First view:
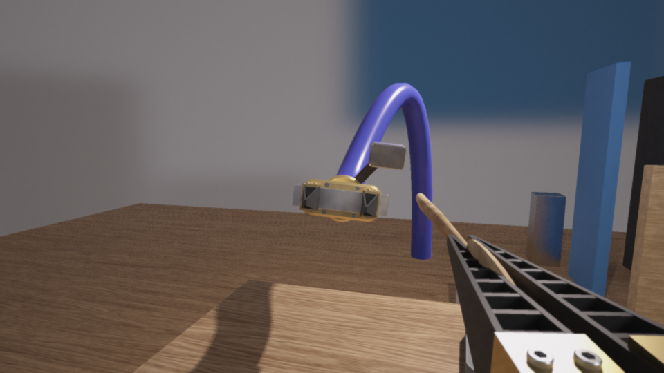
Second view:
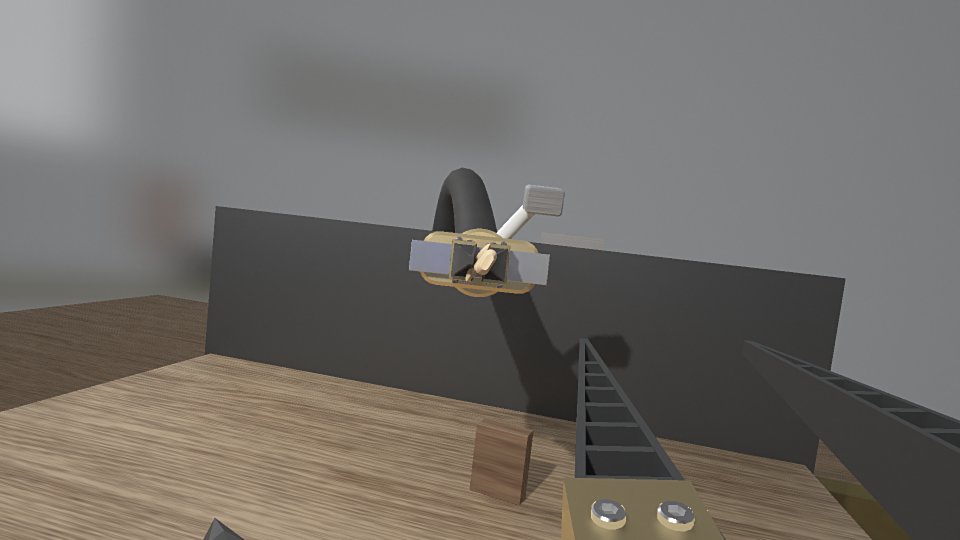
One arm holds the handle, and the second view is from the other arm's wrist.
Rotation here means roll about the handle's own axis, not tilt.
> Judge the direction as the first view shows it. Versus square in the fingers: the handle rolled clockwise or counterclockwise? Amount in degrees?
26° counterclockwise
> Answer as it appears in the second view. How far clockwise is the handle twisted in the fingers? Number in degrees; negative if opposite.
26
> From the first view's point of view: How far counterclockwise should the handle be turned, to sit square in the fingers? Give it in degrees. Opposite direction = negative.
-26
